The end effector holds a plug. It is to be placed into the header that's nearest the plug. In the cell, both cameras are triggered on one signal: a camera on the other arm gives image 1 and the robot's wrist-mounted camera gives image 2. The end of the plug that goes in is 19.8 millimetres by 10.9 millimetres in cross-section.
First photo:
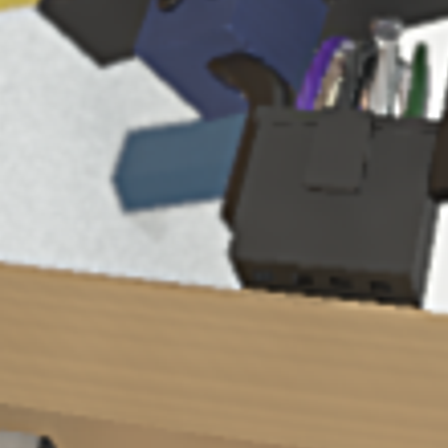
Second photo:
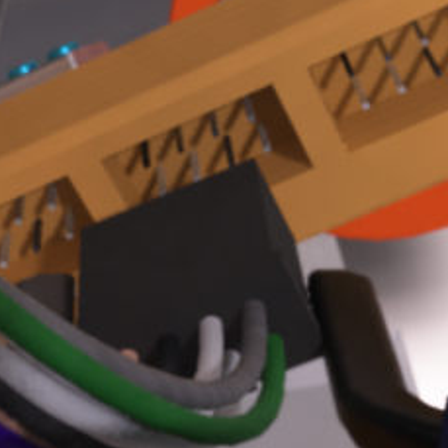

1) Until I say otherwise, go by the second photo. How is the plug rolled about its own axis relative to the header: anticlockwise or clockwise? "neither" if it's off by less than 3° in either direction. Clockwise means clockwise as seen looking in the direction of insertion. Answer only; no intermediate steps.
neither
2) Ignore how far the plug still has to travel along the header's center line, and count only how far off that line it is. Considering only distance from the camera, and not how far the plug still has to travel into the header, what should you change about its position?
Move it closer to the camera
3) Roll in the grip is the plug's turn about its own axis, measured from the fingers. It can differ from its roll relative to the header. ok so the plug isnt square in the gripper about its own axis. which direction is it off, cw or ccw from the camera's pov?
ccw
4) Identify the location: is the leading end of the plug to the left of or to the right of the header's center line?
left
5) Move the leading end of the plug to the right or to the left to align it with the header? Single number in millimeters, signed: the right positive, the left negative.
3.0
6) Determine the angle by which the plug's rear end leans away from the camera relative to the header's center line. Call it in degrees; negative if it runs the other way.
0.9
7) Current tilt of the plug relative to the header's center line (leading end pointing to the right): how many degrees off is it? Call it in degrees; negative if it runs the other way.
0.5
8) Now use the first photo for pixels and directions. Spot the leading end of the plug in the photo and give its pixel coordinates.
(325, 290)
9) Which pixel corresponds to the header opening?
(356, 359)
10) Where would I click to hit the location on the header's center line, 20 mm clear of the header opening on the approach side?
(389, 200)
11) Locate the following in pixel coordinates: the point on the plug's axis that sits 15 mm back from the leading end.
(349, 172)
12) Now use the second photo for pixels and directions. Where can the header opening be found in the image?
(207, 164)
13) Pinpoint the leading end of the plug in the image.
(187, 231)
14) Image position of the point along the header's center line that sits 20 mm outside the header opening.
(223, 271)
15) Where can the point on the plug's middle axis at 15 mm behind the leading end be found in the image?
(196, 321)
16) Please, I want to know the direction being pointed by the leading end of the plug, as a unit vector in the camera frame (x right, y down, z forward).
[-0.01, -0.41, 0.91]
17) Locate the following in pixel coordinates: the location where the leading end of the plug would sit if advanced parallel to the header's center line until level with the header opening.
(184, 200)
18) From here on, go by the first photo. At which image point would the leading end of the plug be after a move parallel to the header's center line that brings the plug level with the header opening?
(313, 342)
